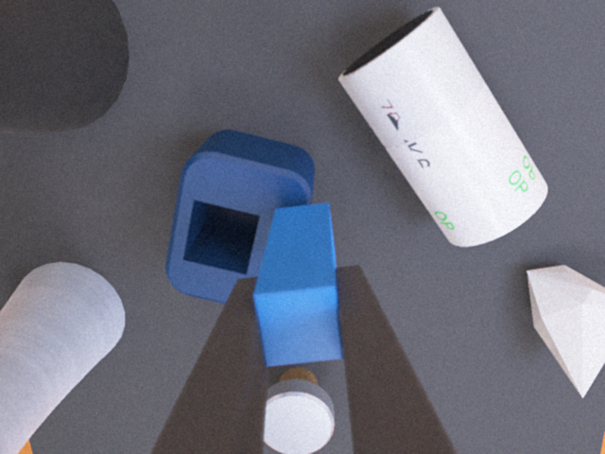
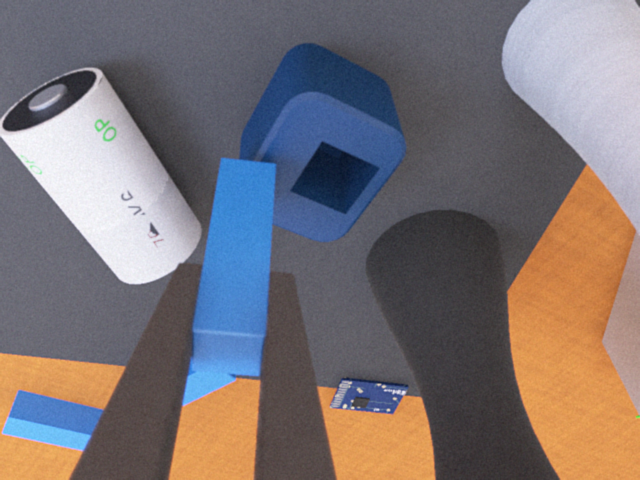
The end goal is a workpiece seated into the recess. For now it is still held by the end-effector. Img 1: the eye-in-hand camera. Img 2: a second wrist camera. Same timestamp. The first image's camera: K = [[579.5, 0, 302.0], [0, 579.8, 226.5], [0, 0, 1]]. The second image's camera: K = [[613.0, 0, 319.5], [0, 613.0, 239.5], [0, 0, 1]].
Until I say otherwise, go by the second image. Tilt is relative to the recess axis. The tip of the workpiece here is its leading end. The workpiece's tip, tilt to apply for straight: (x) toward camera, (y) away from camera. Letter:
y
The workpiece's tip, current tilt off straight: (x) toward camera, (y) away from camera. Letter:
x
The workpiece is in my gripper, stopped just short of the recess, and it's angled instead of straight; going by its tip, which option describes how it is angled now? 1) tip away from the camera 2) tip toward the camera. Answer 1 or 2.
2
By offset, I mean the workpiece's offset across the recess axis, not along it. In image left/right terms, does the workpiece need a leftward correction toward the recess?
No
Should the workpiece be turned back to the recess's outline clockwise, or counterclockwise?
clockwise
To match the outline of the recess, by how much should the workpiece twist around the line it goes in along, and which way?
Clockwise, 21°.
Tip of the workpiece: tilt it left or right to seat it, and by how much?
Left by 2°
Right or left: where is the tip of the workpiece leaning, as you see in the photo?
right
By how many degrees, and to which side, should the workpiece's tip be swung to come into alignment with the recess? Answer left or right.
2 degrees, left
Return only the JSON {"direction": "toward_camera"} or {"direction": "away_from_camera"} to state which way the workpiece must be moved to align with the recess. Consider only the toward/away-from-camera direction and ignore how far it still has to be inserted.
{"direction": "away_from_camera"}
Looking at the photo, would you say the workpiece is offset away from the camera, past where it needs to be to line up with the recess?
No
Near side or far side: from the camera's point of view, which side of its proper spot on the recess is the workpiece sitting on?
Near side
